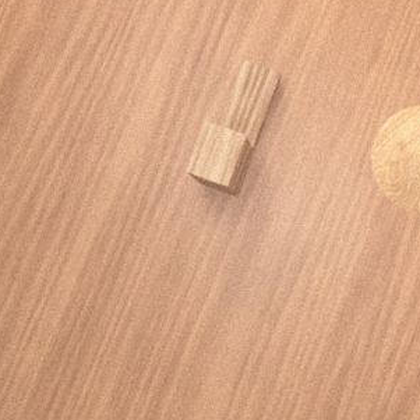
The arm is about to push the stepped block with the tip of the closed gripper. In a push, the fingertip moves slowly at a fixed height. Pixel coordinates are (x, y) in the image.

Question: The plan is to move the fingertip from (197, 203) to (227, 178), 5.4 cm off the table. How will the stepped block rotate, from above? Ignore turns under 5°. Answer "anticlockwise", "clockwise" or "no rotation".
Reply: anticlockwise
